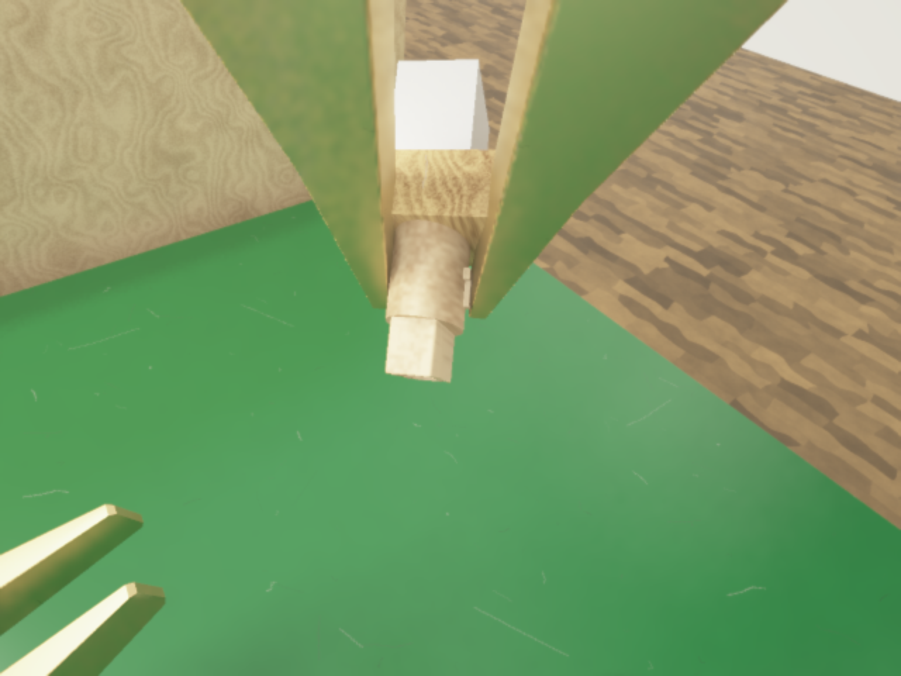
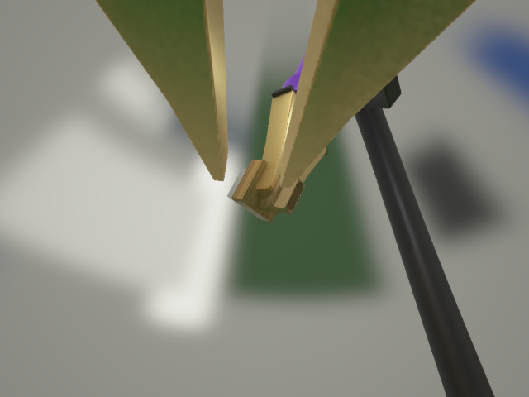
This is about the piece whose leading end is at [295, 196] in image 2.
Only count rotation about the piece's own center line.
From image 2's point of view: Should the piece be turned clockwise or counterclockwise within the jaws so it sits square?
Clockwise

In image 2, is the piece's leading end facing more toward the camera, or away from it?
Toward

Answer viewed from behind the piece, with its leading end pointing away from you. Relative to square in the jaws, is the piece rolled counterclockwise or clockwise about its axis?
Clockwise

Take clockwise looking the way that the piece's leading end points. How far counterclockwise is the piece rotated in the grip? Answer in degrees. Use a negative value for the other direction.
-12
